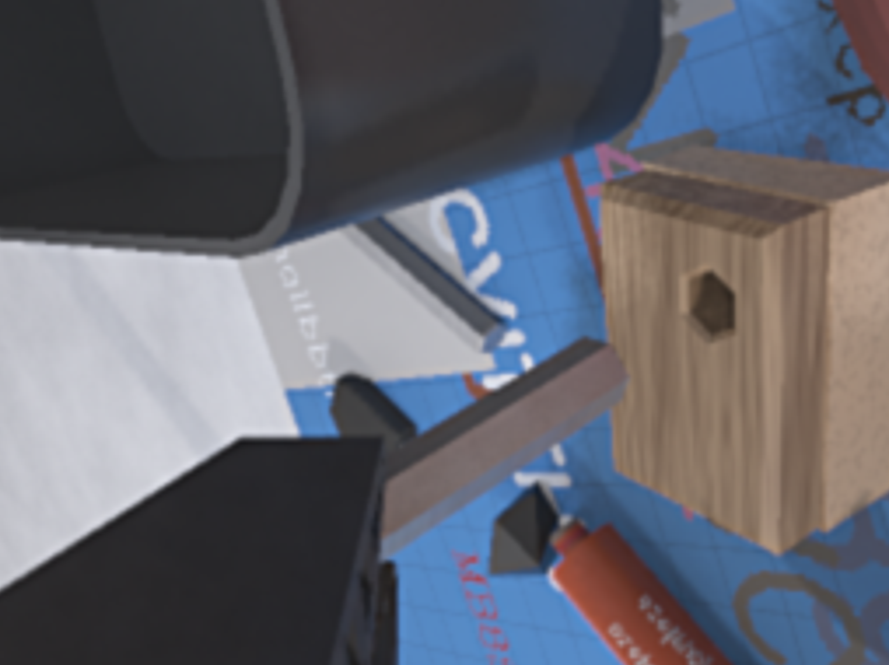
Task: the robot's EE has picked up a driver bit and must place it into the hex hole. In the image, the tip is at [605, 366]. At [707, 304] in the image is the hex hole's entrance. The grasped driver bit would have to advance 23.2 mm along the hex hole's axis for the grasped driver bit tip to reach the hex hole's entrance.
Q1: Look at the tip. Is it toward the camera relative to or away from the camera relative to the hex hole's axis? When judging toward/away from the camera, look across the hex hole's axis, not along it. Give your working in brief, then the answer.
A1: Tip at [605, 366], hex hole at [707, 304]
Gap along the axis ≈ 23.2 mm
Pushed straight in, it lands at [731, 309]
Its miss has a component of 20.6 px toward the camera
Scale that way ≈ 5.17 px/mm
Offset = 20.6 / 5.17 = 4.0 mm
=> toward
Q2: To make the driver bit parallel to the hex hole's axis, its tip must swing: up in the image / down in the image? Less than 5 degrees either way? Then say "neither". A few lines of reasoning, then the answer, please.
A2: Tip at [605, 366]
30 mm back along its center line: [402, 495]
If it were straight, that would be at [390, 463]
The difference has a component of 34.8 px down in the image
At about 9.87 px/mm, that's 34.8 / 9.87 = 3.5 mm
Its rear end leans asin(3.5 / 30) = 7° that way, so its tip points up in the image
=> down
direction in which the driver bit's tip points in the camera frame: [0.70, -0.39, 0.60]
